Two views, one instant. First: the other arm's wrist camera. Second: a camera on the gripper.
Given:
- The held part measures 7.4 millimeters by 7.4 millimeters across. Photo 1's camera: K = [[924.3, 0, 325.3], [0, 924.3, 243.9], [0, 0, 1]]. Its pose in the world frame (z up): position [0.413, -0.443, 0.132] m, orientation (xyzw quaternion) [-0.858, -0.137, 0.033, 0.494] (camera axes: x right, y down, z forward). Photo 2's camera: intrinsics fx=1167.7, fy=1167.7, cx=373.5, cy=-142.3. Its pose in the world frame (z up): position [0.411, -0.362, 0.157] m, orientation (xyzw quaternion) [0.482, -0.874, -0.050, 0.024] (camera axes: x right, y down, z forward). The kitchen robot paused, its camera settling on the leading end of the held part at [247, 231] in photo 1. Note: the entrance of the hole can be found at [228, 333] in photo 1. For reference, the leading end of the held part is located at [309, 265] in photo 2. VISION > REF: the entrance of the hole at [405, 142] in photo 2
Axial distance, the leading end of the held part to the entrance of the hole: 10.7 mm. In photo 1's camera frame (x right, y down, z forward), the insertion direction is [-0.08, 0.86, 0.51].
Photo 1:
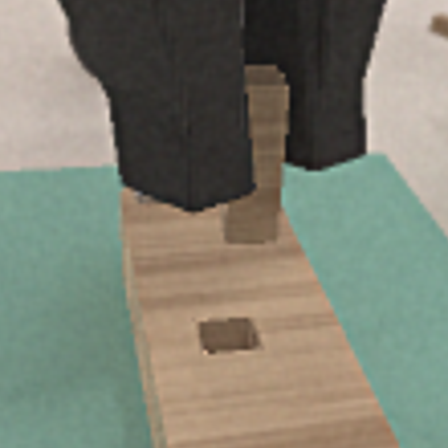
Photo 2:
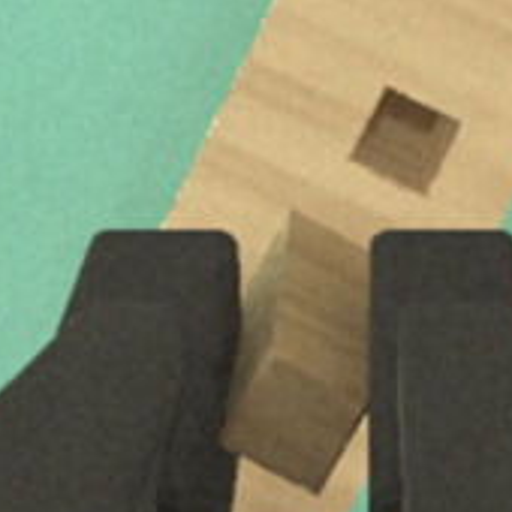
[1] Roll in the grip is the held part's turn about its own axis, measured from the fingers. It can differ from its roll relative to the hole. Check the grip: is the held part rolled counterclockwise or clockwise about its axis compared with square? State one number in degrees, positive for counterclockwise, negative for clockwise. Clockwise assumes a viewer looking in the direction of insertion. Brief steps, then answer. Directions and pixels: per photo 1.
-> Across its tip, its midline runs from [225, 232] to [269, 230]
Square in the fingers, that would run from [230, 238] to [265, 224]
So it's rolled about 30° clockwise
So: -30
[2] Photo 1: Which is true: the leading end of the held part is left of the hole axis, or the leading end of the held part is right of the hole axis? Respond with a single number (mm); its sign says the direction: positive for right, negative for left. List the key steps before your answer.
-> Tip at [247, 231], hole at [228, 333]
Gap along the axis ≈ 10.7 mm
Pushed straight in, it lands at [245, 292]
Its miss has a component of 15.5 px right
Scale that way ≈ 6.92 px/mm
Offset = 15.5 / 6.92 = 2.2 mm
So: 2.2
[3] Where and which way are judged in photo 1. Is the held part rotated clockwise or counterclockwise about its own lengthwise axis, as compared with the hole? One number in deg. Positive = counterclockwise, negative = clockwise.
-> -3
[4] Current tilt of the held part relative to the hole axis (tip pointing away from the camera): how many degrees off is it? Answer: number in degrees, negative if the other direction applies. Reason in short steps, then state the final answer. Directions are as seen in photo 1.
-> If it were straight, the held part would be seen about 60° from end-on
It's seen about 57° from end-on
Its rear end leans 60 - 57 = 3° towards the camera, so its tip points away from the camera
So: 3
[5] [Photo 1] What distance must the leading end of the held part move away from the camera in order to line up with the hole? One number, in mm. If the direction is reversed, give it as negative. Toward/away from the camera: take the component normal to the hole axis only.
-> -10.2
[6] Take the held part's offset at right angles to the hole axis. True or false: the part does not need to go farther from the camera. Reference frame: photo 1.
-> True
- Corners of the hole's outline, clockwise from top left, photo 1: [196, 319], [249, 314], [261, 346], [205, 352]
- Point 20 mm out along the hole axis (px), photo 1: [232, 208]
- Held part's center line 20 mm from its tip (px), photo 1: [255, 105]
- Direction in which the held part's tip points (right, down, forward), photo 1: [-0.09, 0.83, 0.56]
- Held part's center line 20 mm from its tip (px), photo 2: [298, 389]
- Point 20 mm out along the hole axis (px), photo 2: [410, 238]
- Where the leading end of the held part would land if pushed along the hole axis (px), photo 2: [316, 211]
